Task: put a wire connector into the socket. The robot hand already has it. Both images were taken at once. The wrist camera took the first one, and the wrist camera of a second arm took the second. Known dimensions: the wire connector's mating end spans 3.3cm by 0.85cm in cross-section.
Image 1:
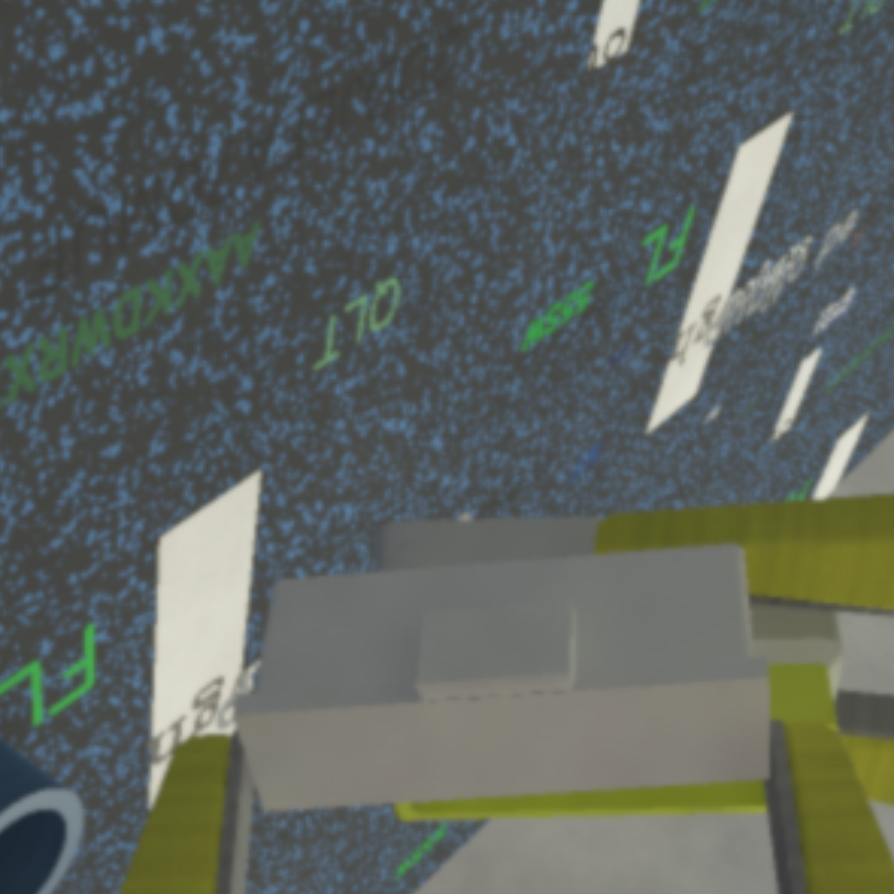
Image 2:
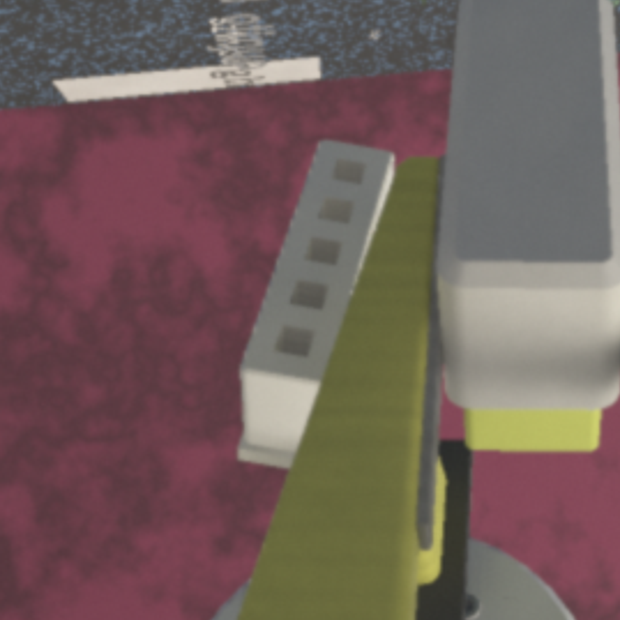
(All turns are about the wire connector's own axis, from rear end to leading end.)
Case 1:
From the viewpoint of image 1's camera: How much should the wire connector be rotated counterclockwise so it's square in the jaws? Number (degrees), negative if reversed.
-6

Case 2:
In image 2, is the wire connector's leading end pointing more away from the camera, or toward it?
toward
